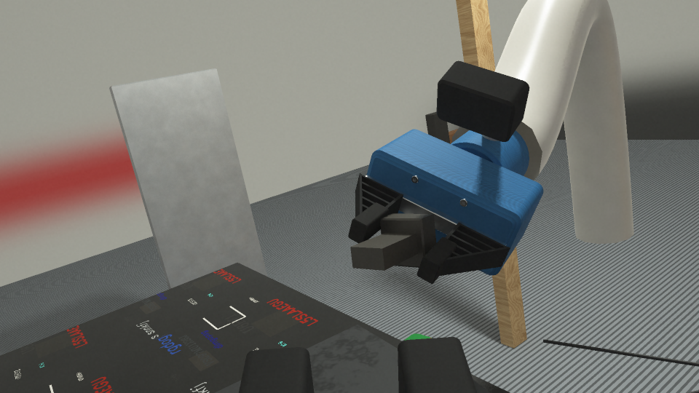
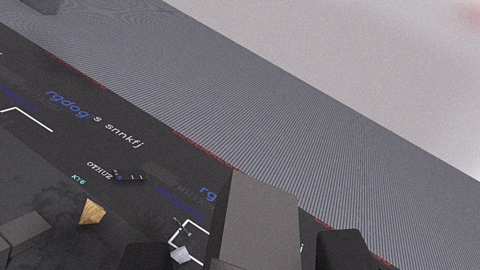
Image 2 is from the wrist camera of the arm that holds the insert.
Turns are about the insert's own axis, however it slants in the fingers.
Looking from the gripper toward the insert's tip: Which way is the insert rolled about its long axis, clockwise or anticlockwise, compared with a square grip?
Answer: Clockwise

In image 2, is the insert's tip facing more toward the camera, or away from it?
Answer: Away

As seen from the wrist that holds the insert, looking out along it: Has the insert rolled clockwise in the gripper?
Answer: Yes

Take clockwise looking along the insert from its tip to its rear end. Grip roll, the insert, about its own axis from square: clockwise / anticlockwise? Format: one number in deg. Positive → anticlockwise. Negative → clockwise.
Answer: 28
